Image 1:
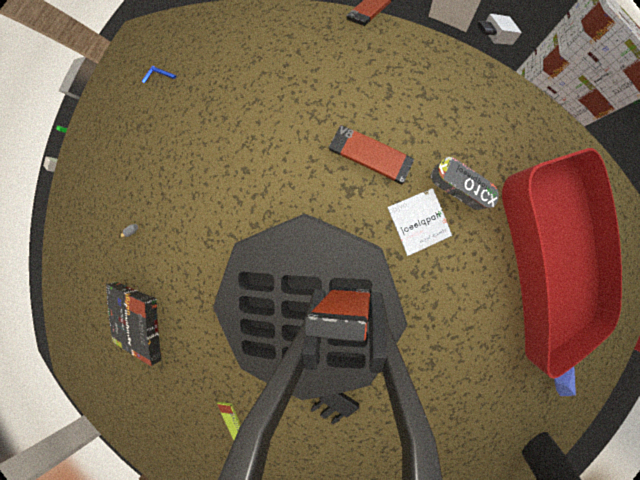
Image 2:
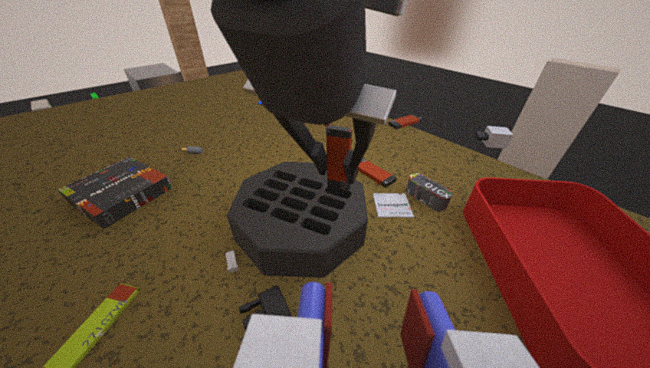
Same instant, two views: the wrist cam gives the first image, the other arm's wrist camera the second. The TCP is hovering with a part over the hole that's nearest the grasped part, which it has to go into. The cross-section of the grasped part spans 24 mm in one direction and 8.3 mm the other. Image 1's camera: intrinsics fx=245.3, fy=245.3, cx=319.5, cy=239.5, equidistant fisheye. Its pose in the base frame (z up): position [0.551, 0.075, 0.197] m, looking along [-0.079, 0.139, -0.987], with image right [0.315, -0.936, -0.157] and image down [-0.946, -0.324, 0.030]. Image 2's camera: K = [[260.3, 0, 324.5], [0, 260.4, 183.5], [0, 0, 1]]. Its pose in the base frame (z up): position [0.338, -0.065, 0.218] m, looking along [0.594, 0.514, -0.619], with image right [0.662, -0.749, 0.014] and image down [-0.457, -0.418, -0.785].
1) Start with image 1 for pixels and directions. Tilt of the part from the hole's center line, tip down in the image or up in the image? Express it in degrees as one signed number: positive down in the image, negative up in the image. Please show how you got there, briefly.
Tip at (351, 293)
50 mm back along its center line: (341, 316)
If it were straight, that would be at (347, 320)
The difference has a component of 4.2 px up in the image
At about 2.06 px/mm, that's 4.2 / 2.06 = 2.0 mm
Its tail end leans asin(2.0 / 50) = 2° that way, so its tip points down in the image
Final answer: +2
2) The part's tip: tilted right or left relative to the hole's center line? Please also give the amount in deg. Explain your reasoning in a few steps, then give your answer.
Tip at (351, 293)
50 mm back along its center line: (341, 316)
If it were straight, that would be at (347, 320)
The difference has a component of 6.8 px left
At about 2.22 px/mm, that's 6.8 / 2.22 = 3.1 mm
Its tail end leans asin(3.1 / 50) = 4° that way, so its tip points right
Final answer: right, 4°
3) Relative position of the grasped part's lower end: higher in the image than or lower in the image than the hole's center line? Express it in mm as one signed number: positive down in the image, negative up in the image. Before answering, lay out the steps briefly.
Tip at (351, 293), hole at (350, 288)
Gap along the axis ≈ 7.7 mm
Pushed straight in, it lands at (351, 291)
Its miss has a component of 2.8 px down in the image
Scale that way ≈ 1.43 px/mm
Offset = 2.8 / 1.43 = 2.0 mm
Final answer: +2.0
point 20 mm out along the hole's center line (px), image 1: (349, 295)
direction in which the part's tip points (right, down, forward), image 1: [0.22, 0.01, 0.98]
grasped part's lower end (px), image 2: (338, 187)
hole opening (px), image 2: (338, 191)
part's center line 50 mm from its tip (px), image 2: (338, 145)
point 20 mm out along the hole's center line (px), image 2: (339, 177)
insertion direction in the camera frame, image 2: [-0.01, 0.78, 0.62]
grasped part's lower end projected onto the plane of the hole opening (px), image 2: (338, 193)
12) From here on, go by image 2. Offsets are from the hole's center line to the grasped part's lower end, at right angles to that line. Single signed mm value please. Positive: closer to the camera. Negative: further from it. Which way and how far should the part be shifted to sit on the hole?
-2.1
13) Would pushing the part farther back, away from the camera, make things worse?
No
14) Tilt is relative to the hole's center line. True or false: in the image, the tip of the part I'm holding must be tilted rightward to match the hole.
False
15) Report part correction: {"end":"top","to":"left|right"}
{"end":"top","to":"right"}
